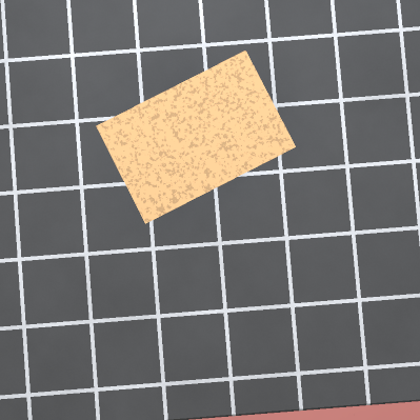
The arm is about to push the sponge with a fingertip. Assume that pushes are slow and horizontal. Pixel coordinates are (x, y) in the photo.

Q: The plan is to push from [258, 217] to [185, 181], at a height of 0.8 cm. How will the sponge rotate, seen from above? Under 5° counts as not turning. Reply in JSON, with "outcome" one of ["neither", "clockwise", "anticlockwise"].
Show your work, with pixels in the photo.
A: In the photo, it goes mostly left.
The center of mass is at [195, 138].
The push's line passes below the center of mass.
Pushing left, below the center of mass, turns it clockwise.
Answer: {"outcome": "clockwise"}
